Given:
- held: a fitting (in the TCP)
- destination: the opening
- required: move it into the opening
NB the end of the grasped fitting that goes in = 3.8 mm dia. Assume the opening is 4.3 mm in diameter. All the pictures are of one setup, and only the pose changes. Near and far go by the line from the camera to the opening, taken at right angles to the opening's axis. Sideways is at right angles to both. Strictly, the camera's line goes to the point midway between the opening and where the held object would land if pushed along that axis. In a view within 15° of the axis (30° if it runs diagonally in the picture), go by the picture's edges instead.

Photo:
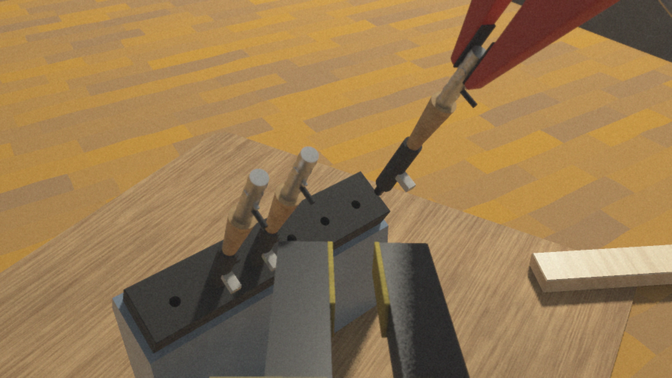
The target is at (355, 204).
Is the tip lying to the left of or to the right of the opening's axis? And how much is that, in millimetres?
4 mm right
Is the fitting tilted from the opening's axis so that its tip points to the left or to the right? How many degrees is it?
1° right
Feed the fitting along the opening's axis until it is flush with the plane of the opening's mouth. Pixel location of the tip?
(360, 215)
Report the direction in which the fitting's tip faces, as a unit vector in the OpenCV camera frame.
[-0.31, 0.50, 0.81]

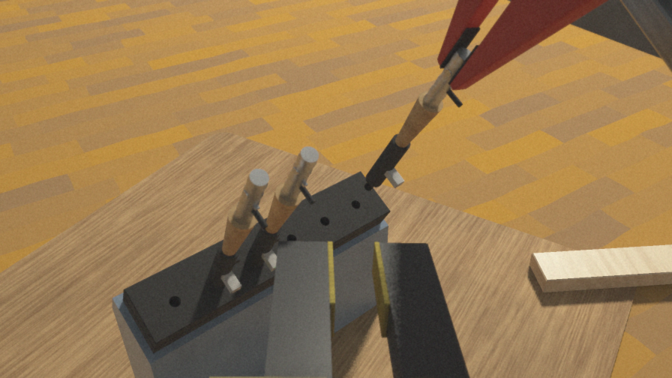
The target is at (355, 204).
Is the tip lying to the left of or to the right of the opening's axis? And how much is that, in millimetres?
0 mm
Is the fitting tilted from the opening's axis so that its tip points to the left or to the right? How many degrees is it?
0°
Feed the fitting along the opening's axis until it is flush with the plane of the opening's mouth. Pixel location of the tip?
(355, 204)
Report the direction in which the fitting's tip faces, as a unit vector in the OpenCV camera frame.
[-0.31, 0.49, 0.81]

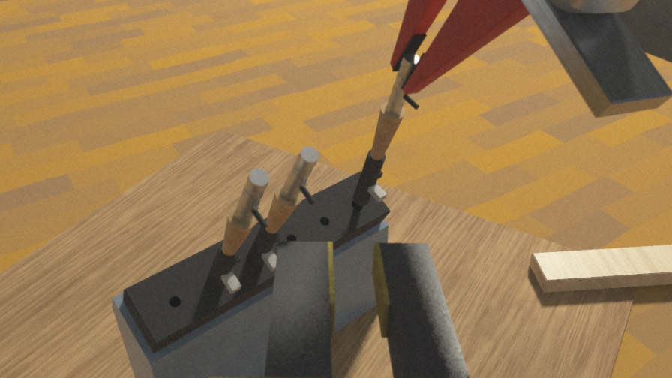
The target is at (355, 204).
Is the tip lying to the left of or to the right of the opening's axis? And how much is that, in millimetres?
2 mm right
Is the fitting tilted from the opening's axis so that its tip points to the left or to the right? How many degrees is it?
11° right
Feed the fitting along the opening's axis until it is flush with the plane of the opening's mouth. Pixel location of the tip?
(357, 208)
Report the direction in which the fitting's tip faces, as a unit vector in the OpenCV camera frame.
[-0.19, 0.63, 0.75]

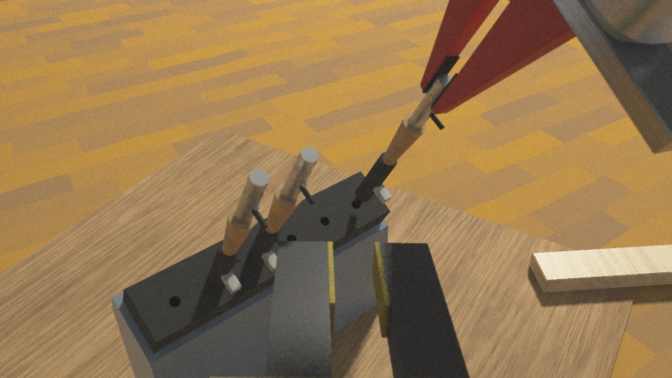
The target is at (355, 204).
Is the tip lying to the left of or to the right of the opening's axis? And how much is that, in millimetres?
0 mm
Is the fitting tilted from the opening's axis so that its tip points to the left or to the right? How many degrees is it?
0°
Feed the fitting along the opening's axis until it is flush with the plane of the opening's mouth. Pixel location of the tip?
(355, 204)
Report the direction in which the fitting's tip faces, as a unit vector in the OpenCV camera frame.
[-0.31, 0.49, 0.82]

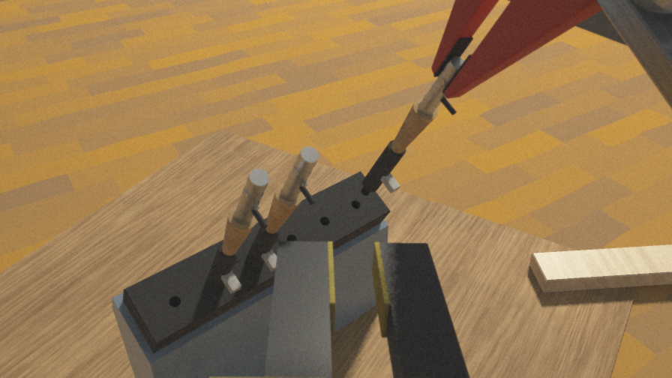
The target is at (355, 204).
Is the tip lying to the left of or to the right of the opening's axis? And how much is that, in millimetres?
0 mm
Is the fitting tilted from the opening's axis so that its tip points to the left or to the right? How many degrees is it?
0°
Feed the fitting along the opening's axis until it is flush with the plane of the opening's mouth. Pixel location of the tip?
(355, 204)
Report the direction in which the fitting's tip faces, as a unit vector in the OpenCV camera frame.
[-0.31, 0.49, 0.82]

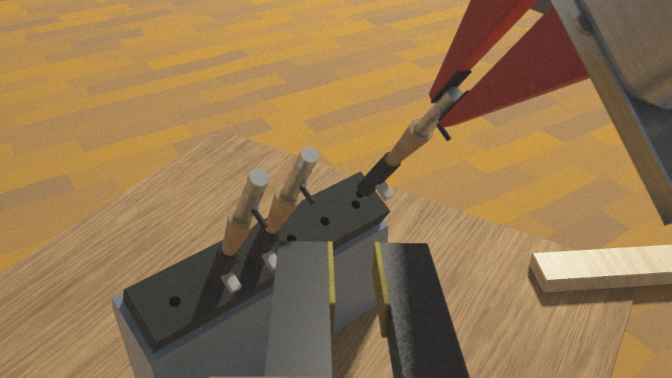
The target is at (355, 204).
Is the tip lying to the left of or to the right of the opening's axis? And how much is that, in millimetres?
1 mm left
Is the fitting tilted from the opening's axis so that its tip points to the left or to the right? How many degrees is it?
4° left
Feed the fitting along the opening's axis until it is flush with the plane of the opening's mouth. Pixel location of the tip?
(354, 201)
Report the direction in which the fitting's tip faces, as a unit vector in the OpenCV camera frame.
[-0.33, 0.38, 0.86]

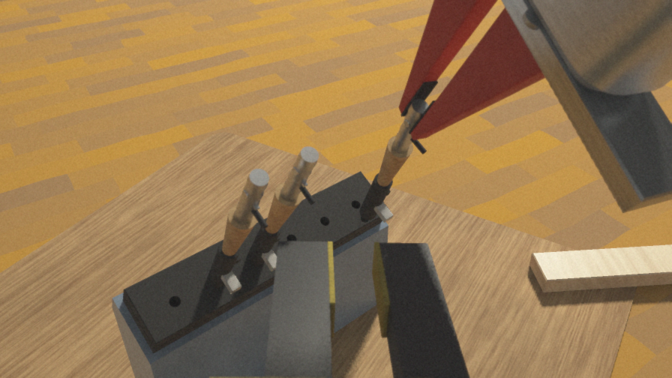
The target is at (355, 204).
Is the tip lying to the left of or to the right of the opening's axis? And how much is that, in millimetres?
7 mm right
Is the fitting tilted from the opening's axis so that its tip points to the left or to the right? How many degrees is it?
6° right
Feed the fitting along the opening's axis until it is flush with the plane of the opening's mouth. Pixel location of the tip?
(363, 220)
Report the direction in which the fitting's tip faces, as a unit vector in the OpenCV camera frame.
[-0.17, 0.47, 0.87]

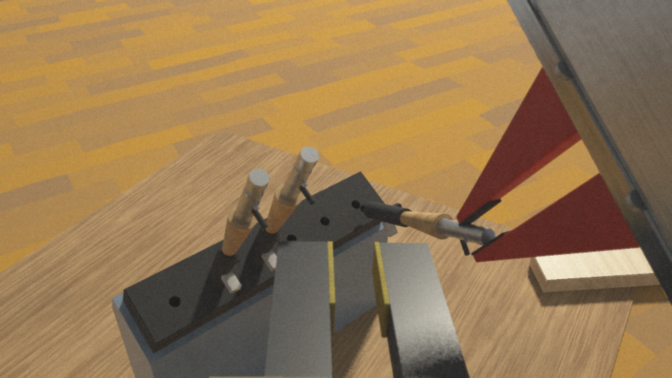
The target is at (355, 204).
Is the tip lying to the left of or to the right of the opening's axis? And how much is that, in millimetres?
4 mm right
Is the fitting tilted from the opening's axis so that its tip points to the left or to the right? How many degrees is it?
25° left
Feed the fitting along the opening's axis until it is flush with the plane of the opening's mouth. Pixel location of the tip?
(361, 211)
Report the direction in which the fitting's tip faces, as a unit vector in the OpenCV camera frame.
[-0.42, -0.08, 0.90]
